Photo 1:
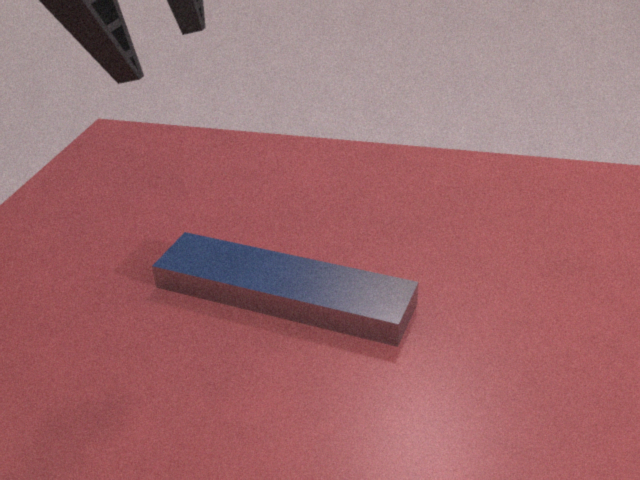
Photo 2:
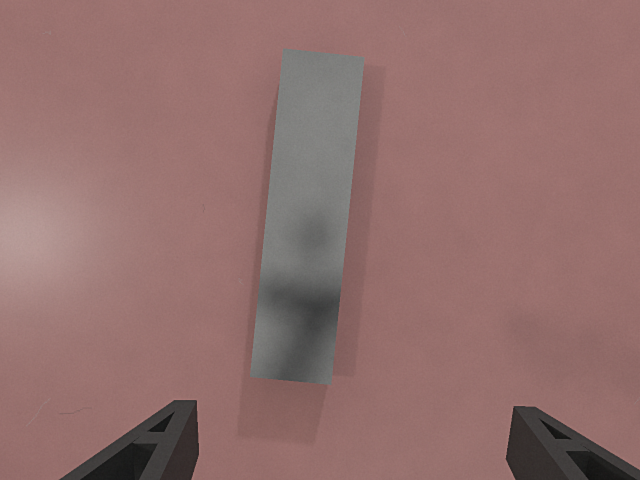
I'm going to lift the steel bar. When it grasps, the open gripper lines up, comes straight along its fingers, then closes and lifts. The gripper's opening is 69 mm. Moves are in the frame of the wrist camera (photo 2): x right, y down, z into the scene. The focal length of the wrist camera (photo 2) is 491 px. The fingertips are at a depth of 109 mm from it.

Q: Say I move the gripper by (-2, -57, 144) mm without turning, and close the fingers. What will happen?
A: The fingers miss it, and close on air.
